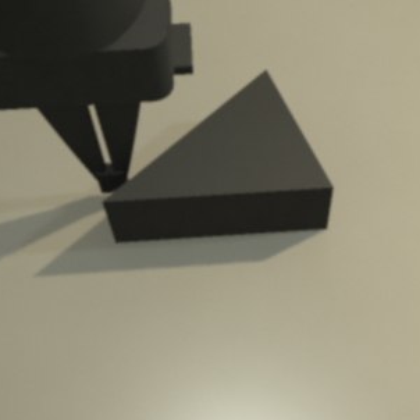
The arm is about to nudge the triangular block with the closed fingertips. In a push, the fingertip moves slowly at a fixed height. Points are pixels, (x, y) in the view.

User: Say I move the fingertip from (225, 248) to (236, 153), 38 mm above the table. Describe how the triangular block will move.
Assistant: It slides along with almost no turn.
